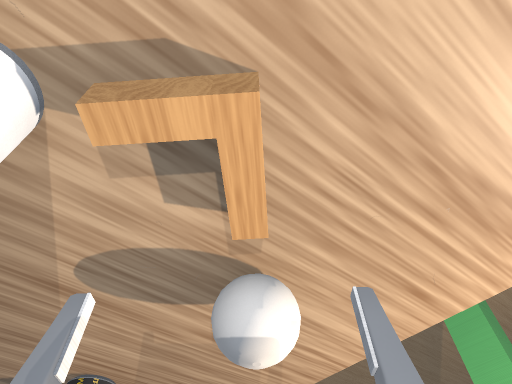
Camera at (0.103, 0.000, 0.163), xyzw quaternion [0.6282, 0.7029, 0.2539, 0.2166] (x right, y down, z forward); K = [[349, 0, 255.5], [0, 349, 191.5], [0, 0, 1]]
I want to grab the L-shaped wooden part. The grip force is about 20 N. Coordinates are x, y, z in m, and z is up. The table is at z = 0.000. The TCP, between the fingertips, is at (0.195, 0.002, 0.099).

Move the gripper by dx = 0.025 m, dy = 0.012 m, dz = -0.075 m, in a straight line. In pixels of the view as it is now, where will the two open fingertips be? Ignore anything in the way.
(174, 202) and (326, 199)

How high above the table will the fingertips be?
0.024 m

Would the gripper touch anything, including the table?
No.

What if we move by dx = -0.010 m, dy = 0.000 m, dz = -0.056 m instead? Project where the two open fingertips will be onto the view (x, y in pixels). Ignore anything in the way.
(136, 165) and (327, 160)

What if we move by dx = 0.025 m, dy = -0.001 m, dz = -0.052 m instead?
(140, 232) and (309, 228)
